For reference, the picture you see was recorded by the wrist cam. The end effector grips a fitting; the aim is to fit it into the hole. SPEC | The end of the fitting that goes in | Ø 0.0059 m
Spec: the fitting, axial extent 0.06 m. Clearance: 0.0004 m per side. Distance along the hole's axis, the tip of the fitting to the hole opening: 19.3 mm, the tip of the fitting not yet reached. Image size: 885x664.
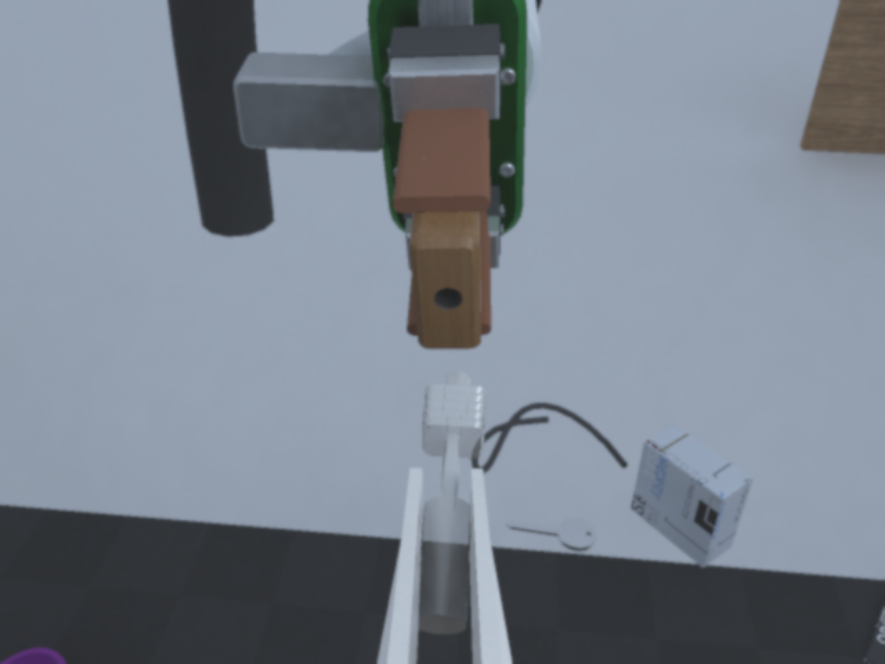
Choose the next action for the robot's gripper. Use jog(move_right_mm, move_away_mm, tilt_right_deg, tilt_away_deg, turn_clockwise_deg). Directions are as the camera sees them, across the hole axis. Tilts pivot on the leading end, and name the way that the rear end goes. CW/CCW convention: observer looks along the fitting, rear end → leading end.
jog(-2.8, -8.3, 2, -5, 0)
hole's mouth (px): (448, 298)
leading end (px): (457, 378)
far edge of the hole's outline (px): (448, 308)
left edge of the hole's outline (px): (435, 298)
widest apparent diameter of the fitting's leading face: 24 px
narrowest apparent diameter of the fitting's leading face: 15 px
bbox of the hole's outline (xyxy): [435, 288, 461, 308]
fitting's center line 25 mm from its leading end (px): (450, 467)
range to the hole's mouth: 20.8 cm
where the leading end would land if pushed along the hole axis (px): (458, 322)
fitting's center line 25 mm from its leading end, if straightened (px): (455, 462)
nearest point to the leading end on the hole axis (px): (446, 353)
